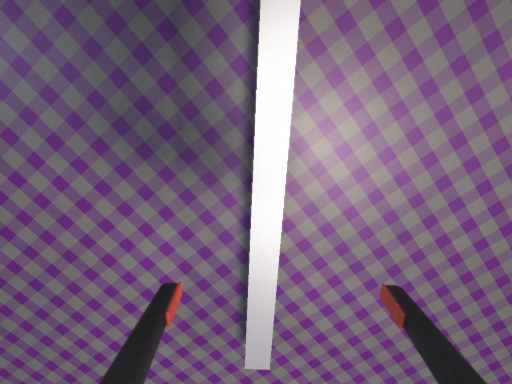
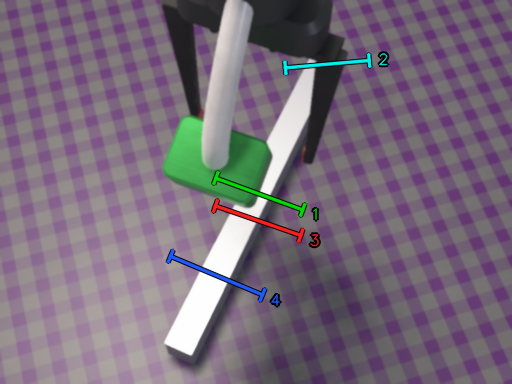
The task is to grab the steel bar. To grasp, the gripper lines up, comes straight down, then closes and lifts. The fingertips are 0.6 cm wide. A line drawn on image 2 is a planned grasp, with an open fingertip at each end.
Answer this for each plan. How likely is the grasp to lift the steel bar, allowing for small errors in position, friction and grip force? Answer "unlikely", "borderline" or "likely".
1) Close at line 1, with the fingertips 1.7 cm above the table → likely
